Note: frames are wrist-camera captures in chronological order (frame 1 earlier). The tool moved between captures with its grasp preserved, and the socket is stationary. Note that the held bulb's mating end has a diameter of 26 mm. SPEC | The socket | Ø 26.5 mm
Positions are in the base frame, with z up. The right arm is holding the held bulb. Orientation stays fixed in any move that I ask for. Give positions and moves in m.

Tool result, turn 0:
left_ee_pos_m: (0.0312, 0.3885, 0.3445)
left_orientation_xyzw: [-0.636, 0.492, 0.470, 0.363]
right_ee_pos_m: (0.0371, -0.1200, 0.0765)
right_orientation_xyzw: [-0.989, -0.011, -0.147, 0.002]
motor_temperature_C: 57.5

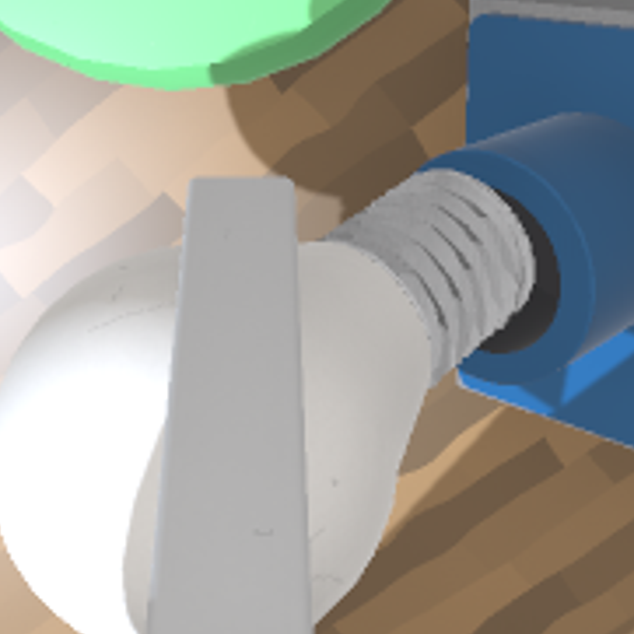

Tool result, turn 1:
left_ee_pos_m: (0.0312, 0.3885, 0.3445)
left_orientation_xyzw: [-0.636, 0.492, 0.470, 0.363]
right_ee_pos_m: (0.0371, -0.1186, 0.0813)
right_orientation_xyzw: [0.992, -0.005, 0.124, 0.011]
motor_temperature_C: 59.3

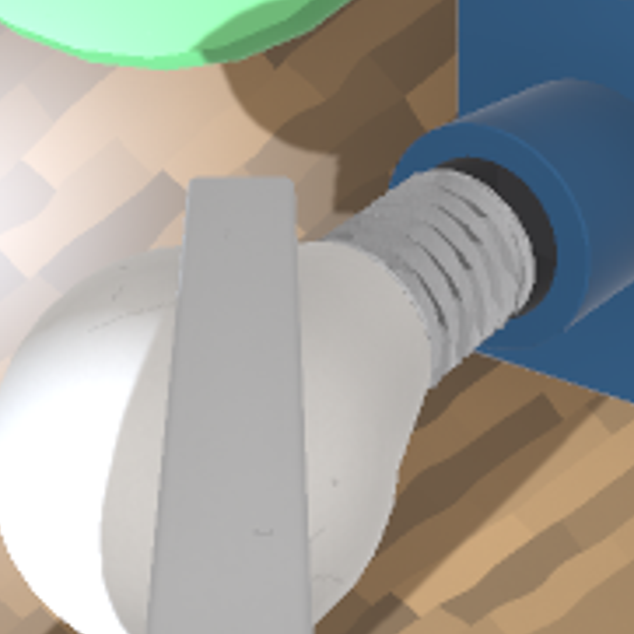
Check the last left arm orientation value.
[-0.636, 0.492, 0.470, 0.363]
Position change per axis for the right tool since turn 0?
(0.0000, 0.0014, 0.0048)
